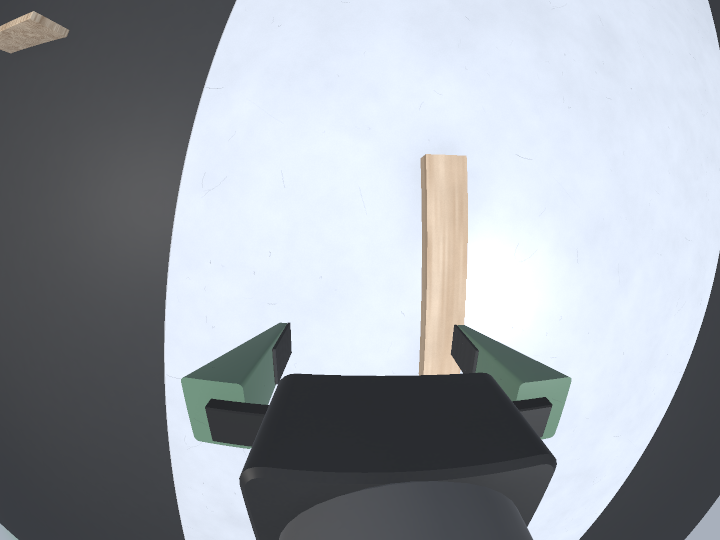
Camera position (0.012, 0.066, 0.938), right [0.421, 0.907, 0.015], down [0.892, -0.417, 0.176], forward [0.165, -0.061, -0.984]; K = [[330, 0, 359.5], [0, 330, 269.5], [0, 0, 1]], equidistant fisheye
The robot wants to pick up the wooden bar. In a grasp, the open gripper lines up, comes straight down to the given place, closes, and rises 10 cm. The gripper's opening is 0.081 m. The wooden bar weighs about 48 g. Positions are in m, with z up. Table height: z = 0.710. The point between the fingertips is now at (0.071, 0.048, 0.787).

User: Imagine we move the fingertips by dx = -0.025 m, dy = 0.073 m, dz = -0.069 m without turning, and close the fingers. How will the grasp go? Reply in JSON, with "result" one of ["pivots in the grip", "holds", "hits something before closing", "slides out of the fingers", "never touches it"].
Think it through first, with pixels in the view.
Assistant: Open fingertips: (389, 223) and (501, 228)
Their height above the table: 0.007 m
Way in: clear.
The fingers overlap it by 0.010 m from their tips.
Width at the pads: 0.027 m
Once gripped, the pads press on it head-on.
Weight: about 48 g
Center of mass: (443, 274), 0.033 m horizontally from the middle of where it's gripped
The pads can hold that.
Answer: {"result": "holds"}

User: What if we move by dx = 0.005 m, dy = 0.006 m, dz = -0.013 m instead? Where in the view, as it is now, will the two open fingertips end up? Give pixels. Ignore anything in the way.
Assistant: (310, 332) and (458, 333)

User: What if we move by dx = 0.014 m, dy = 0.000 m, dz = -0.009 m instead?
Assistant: (306, 354) and (456, 354)

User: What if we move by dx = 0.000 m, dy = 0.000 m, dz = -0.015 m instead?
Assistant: (296, 327) and (444, 329)

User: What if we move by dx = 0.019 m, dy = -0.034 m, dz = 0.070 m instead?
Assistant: (207, 480) and (430, 493)
